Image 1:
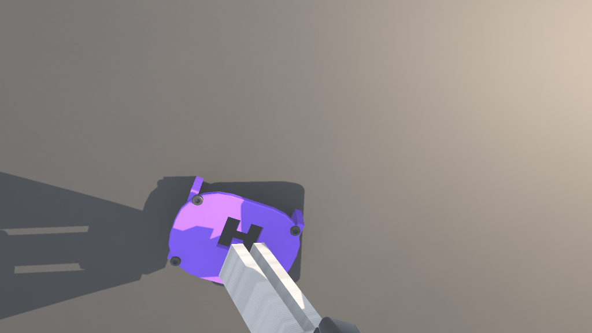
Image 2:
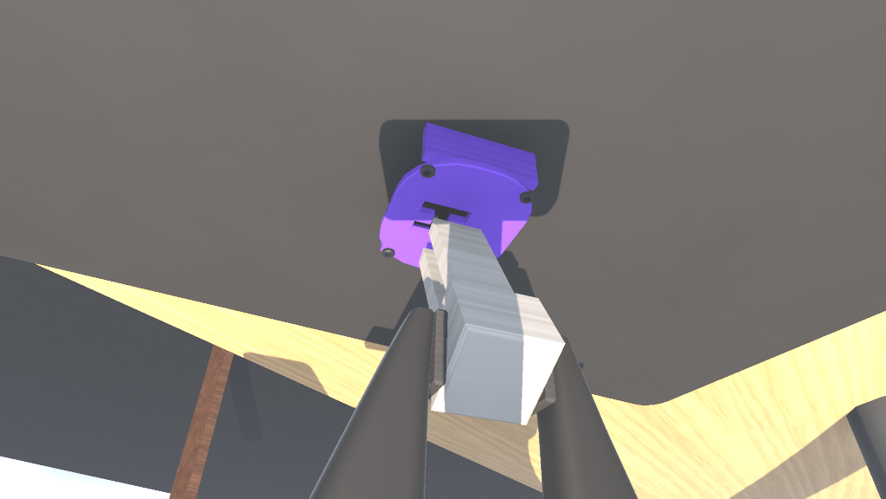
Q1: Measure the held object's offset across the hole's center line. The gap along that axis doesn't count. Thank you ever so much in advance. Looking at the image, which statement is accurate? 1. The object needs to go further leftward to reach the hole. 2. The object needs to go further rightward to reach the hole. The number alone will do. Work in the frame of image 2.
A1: 1
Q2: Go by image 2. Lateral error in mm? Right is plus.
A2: 3 mm
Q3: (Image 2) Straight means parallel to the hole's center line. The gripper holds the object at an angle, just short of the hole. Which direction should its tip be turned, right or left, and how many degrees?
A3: Right, 9 degrees
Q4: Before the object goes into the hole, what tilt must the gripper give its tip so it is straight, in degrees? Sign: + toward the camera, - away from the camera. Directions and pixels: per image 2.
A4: +29°
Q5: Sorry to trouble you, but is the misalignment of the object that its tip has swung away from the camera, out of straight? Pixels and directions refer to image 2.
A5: Yes
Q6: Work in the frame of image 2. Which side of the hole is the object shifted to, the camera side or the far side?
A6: The camera side, 1 mm.
